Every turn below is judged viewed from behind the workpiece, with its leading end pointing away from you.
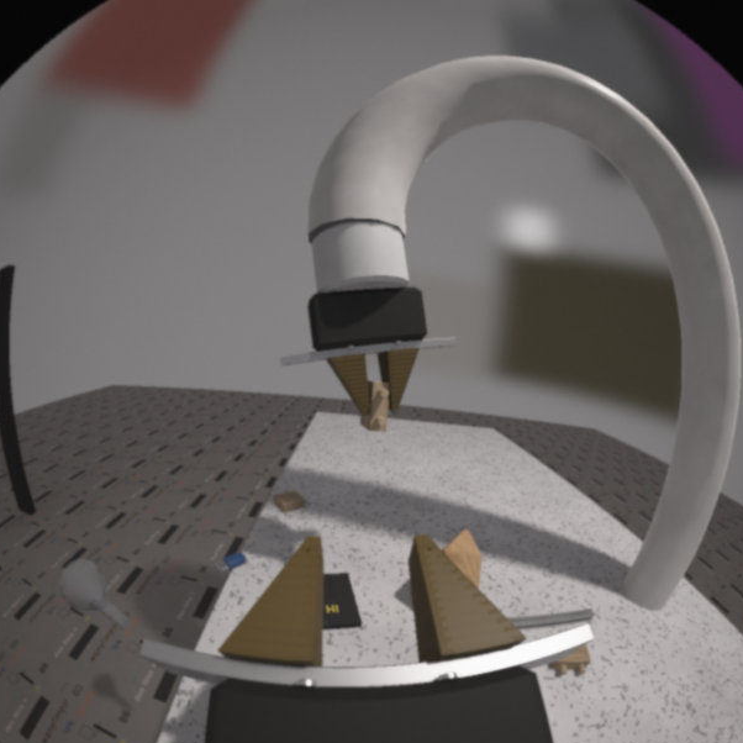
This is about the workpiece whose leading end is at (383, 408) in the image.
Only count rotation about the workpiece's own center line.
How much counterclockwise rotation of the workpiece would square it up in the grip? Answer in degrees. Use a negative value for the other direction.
-12

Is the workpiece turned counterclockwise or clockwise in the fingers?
Counterclockwise
